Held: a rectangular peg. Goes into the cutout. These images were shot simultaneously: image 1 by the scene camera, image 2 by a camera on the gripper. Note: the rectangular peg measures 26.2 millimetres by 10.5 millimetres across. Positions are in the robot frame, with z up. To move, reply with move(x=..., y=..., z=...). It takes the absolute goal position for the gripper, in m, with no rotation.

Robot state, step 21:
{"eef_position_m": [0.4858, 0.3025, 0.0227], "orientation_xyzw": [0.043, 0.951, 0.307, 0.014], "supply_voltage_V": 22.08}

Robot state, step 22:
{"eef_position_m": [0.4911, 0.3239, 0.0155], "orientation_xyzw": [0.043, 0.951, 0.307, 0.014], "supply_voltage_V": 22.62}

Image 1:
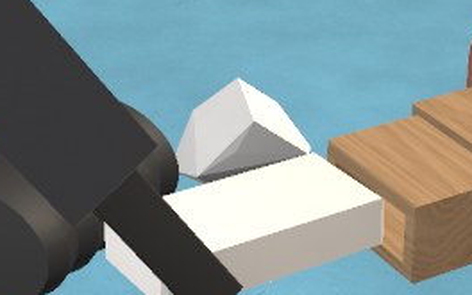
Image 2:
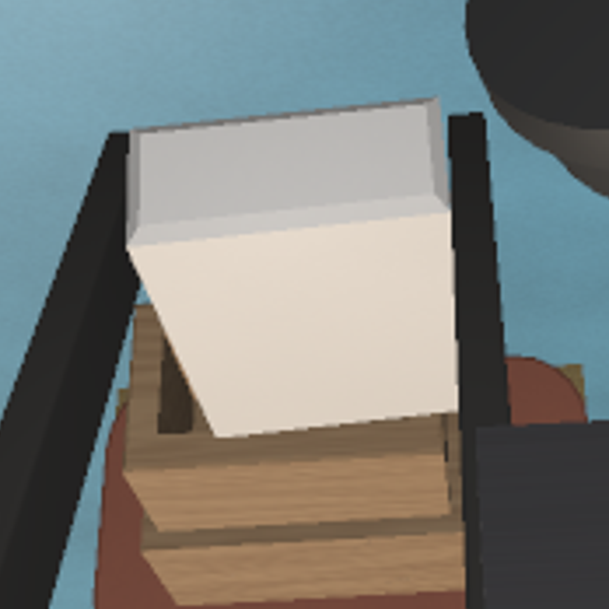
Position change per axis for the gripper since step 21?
[0.0053, 0.0214, -0.0072]

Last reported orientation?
[0.043, 0.951, 0.307, 0.014]

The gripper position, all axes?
[0.4911, 0.3239, 0.0155]

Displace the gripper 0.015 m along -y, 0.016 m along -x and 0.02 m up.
move(x=0.4751, y=0.3089, z=0.0355)
